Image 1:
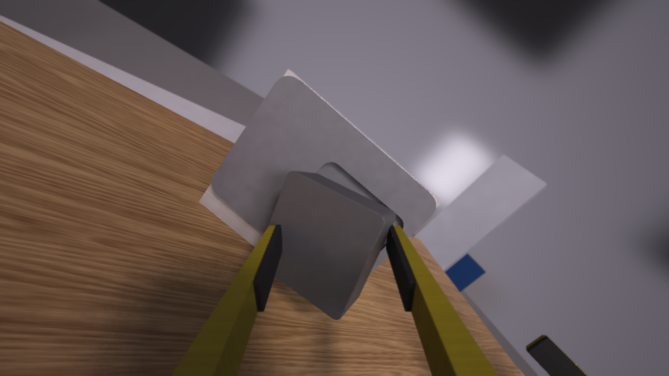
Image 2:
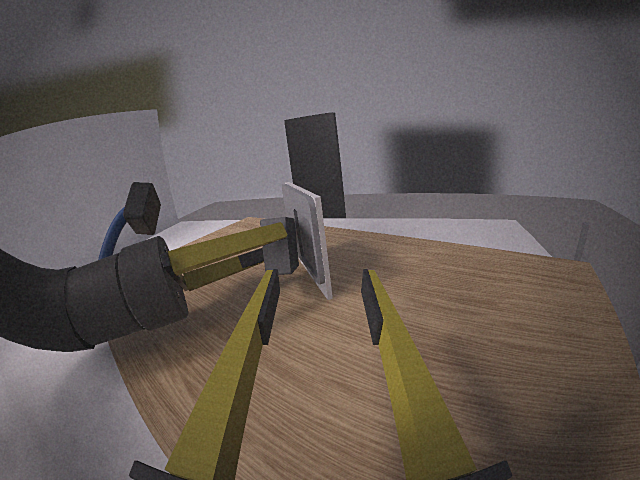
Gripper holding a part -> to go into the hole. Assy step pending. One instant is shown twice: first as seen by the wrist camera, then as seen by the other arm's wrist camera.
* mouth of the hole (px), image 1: (336, 226)
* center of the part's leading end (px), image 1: (334, 234)
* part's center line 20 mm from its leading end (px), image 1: (317, 240)
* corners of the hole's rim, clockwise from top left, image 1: (329, 157), (408, 224), (342, 287), (270, 228)
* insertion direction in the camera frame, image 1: [0.15, -0.26, 0.95]
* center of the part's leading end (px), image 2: (292, 243)
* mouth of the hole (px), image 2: (304, 241)
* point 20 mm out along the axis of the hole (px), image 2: (285, 246)
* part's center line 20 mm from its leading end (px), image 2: (273, 245)
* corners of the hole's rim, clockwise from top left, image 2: (293, 207), (309, 221), (318, 280), (300, 256)
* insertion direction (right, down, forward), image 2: [0.93, -0.23, 0.29]
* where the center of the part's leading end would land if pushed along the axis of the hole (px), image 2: (304, 240)
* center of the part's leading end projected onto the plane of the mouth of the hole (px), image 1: (337, 225)

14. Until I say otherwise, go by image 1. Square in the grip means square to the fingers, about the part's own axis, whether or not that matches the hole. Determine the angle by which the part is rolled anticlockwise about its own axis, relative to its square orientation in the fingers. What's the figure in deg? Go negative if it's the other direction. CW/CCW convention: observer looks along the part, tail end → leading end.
-25

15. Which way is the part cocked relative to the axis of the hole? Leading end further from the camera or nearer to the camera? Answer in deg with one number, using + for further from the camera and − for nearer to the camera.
9

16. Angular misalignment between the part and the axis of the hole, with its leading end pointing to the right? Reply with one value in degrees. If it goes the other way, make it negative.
20

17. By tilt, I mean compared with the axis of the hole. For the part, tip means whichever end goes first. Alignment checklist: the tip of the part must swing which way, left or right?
left

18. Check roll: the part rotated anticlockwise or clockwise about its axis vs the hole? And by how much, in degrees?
anticlockwise, 19°

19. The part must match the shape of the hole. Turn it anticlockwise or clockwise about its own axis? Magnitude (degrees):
clockwise, 19°

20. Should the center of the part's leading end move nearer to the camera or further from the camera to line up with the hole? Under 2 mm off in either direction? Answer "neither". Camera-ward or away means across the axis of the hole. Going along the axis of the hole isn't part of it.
neither

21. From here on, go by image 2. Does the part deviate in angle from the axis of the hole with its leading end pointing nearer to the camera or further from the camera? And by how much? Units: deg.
nearer, 20°
